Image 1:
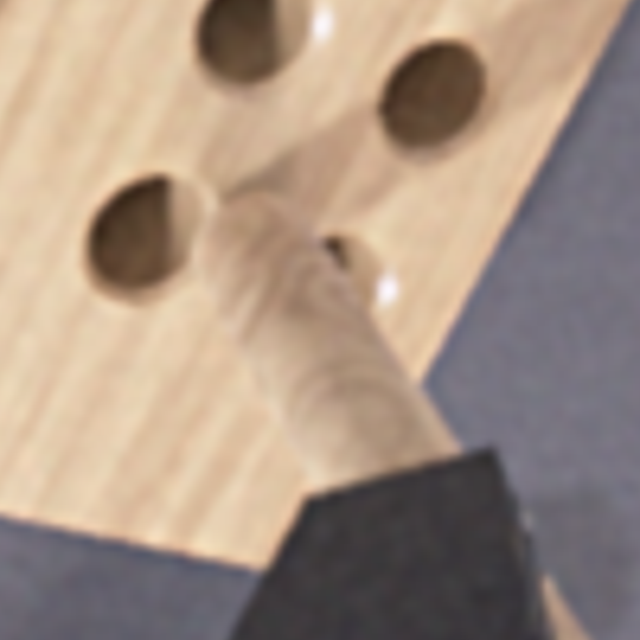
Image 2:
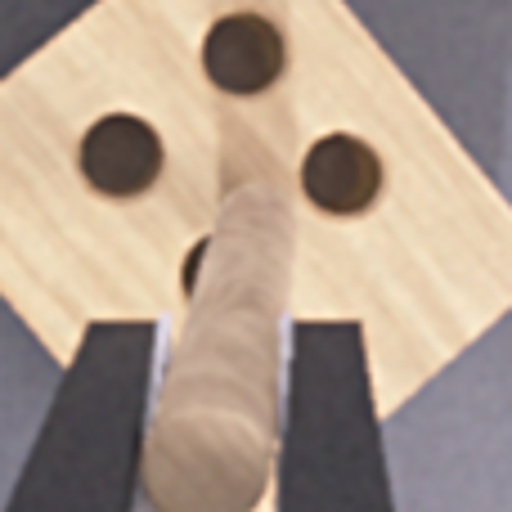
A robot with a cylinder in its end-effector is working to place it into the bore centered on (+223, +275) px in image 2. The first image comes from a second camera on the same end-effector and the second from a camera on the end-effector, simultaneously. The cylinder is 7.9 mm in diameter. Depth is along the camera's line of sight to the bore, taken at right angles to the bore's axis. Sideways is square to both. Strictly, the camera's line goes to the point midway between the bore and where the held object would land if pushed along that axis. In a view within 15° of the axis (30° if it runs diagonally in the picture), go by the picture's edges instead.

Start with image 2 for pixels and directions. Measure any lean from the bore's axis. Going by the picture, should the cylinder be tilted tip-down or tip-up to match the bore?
tip-down
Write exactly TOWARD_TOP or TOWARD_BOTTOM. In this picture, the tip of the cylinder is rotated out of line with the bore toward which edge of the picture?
TOWARD_TOP
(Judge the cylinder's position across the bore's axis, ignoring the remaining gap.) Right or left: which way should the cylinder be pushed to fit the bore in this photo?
It should be pushed to the left.
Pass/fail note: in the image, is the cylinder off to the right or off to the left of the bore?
Off to the right
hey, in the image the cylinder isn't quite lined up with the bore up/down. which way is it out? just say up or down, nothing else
up
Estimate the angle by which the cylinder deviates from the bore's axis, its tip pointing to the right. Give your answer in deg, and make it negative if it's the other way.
9
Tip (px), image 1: (251, 246)
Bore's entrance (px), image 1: (152, 237)
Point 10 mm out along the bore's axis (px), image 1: (220, 309)
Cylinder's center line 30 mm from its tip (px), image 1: (382, 461)
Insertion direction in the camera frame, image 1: [-0.55, -0.42, 0.72]
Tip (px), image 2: (259, 221)
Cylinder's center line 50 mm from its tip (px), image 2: (223, 385)
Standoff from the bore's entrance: 2 mm
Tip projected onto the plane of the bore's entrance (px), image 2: (256, 219)
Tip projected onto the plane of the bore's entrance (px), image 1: (238, 233)
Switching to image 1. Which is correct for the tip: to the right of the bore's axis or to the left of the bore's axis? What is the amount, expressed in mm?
Right, 4 mm
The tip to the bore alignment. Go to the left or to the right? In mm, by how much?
Left, 4 mm
